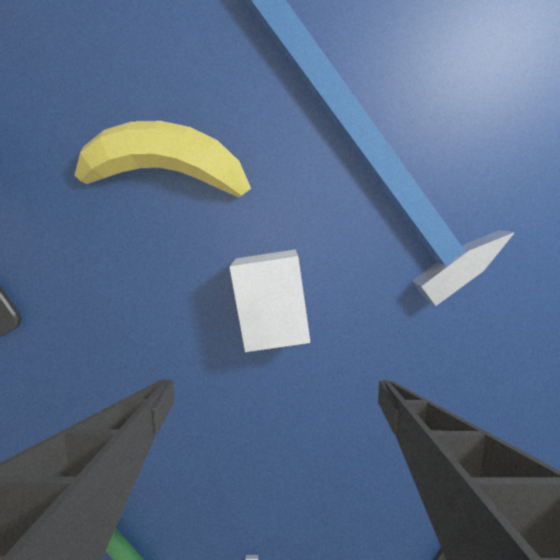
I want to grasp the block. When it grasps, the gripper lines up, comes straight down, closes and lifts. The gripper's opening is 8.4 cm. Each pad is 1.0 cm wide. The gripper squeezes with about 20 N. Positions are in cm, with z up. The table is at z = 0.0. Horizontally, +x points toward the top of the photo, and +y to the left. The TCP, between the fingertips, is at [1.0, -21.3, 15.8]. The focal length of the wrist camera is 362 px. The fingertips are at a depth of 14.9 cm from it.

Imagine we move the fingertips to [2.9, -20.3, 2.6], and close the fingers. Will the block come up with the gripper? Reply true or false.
true

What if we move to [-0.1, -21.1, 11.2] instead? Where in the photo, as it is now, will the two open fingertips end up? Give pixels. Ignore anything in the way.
[195, 364] and [350, 365]

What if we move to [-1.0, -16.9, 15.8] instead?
[71, 433] and [269, 433]
